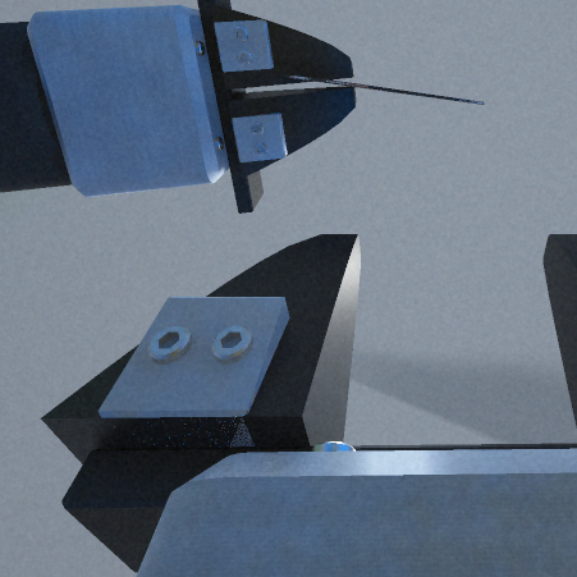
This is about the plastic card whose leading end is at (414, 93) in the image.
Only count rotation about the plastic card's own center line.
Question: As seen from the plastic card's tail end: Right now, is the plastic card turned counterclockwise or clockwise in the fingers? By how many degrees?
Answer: counterclockwise, 14 degrees

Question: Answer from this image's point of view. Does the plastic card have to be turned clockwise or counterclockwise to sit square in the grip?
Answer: counterclockwise
